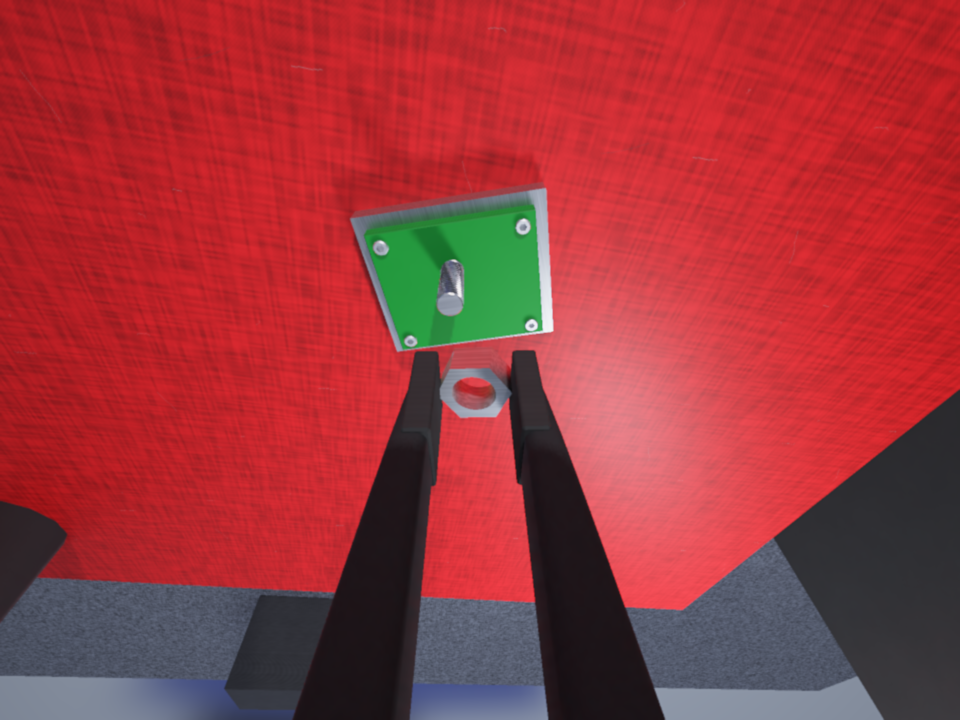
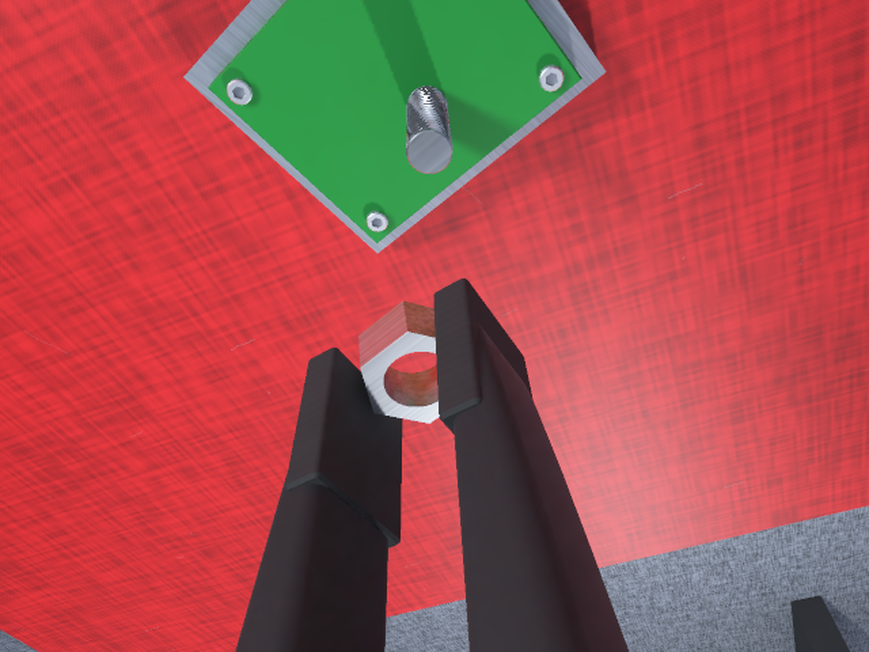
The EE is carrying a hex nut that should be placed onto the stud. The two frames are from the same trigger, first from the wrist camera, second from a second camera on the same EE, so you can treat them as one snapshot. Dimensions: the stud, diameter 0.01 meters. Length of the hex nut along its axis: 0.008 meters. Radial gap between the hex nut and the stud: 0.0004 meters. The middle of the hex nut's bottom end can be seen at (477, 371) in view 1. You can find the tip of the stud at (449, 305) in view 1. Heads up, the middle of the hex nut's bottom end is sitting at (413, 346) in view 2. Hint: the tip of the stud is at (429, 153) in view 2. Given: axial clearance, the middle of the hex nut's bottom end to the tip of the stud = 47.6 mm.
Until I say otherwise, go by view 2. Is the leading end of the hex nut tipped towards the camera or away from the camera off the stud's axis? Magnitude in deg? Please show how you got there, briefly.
If it were straight, the hex nut would be seen about 40° from end-on
It's seen about 37° from end-on
Its rear end leans 40 - 37 = 3° towards the camera, so its leading end points away from the camera
Answer: Away, 3 degrees
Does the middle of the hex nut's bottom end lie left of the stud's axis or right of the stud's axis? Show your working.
Leading end at (413, 346), stud at (429, 153)
Gap along the axis ≈ 47.6 mm
Pushed straight on, it lands at (413, 206)
Its miss has a component of 17.8 px left
Scale that way ≈ 4.67 px/mm
Offset = 17.8 / 4.67 = 3.8 mm
Answer: Left
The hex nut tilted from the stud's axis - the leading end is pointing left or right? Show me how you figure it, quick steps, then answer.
Leading end at (413, 346)
10 mm back along its center line: (420, 386)
If it were straight, that would be at (414, 389)
The difference has a component of 6.4 px right
At about 6.7 px/mm, that's 6.4 / 6.7 = 1.0 mm
Its rear end leans asin(1.0 / 10) = 6° that way, so its leading end points left
Answer: Left
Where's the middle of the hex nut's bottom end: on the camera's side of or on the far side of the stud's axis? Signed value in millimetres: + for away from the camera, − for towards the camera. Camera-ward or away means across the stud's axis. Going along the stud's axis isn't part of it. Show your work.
View 2: leading end at (413, 346), stud at (429, 153)
View 1: leading end at (477, 371), stud at (449, 305)
Let g be the gap along the axis, d the offset away from view 2's camera, and s the offset to the right in view 2
s ≈ -3.8 mm
In view 2 it looks 30.0 mm out along the axis: 0.4 g + 0.92 d + 0.03 s = 30.0
In view 1 it looks 16.3 mm out along the axis: 0.51 g - 0.78 d - 0.36 s = 16.3
Solving: g = 47.7 mm, d = 12.0 mm
Answer: 12.0
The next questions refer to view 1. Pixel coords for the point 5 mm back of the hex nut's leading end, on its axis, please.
(475, 384)
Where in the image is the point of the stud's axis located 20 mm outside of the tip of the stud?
(446, 336)
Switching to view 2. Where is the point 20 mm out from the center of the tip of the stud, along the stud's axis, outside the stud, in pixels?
(432, 197)
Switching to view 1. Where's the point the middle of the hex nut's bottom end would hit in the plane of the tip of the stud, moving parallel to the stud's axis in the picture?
(476, 284)
